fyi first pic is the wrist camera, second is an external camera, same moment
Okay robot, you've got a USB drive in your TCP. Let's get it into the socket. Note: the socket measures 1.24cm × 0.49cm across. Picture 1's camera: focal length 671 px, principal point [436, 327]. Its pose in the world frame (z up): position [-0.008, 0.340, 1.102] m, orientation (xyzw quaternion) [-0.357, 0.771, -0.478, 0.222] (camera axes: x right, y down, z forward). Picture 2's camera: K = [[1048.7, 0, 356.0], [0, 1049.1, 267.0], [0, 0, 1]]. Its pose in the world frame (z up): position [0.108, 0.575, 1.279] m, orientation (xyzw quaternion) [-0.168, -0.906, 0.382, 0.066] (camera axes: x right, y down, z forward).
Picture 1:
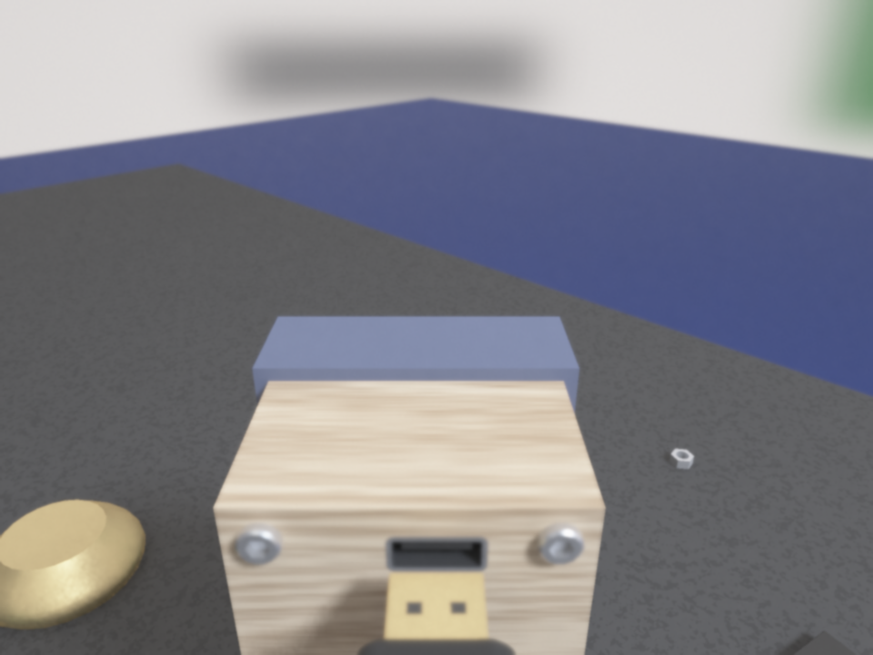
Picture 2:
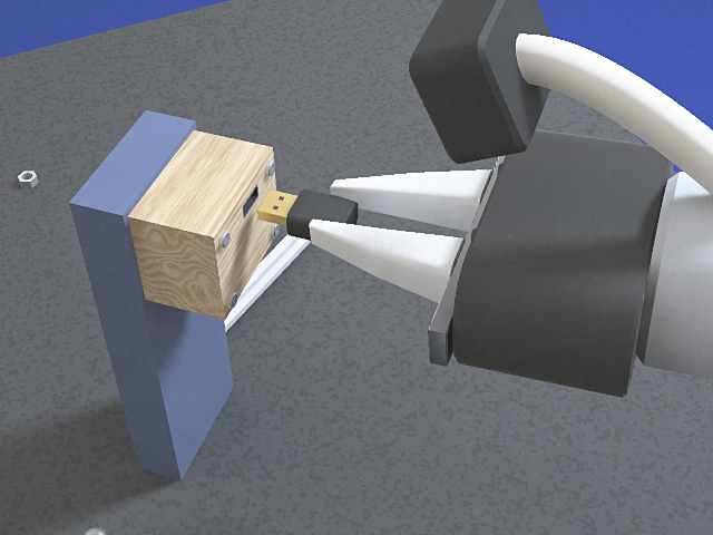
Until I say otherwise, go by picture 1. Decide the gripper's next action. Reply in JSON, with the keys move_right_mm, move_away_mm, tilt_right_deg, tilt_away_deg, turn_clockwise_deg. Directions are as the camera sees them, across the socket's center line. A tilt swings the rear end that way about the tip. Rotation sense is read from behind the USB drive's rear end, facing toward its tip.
{"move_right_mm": 0.1, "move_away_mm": 0.1, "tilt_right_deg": 0, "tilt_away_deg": 0, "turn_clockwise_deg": 0}
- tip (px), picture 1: [436, 584]
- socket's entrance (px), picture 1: [436, 554]
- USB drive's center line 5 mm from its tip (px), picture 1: [436, 616]
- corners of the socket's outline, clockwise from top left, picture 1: [390, 540], [482, 540], [481, 567], [391, 567]
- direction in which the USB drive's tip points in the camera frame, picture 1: [0.00, -0.45, 0.90]
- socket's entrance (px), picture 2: [250, 201]
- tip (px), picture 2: [264, 204]
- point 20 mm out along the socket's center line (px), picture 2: [302, 213]
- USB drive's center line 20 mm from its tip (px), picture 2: [316, 216]
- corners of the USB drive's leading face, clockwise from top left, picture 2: [270, 189], [270, 198], [257, 219], [256, 210]
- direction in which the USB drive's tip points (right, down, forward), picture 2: [-0.94, -0.23, 0.24]
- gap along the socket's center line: 0.53 cm
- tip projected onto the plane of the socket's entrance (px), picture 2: [250, 201]
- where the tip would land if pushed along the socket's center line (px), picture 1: [436, 553]

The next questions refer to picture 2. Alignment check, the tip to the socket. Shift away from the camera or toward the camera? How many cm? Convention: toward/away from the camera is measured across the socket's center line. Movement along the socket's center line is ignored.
0.01 cm away
